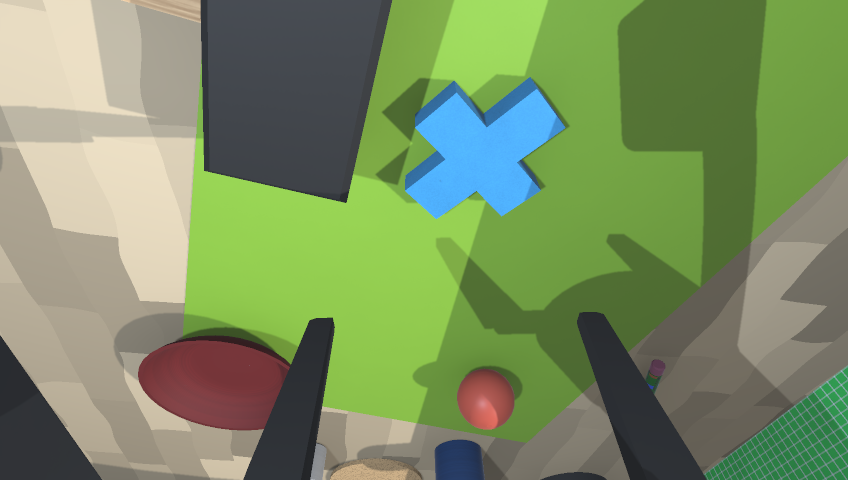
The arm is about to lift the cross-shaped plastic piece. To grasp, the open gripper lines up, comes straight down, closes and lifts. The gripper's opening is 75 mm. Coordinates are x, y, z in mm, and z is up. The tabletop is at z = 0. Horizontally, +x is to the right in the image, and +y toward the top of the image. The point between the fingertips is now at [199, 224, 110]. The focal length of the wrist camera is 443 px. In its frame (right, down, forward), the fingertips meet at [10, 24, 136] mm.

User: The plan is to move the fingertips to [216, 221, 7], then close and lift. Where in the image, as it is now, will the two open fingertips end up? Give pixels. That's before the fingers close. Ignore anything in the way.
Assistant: [397, 159] and [550, 156]

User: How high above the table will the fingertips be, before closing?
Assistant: 7 mm

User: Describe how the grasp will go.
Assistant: It's held firmly, and lifts cleanly.

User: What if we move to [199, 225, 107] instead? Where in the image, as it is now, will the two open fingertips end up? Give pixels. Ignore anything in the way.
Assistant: [334, 311] and [576, 305]

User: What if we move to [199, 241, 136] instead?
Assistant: [308, 361] and [626, 354]

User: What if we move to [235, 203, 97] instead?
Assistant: [445, 331] and [654, 326]

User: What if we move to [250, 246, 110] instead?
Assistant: [509, 268] and [782, 262]
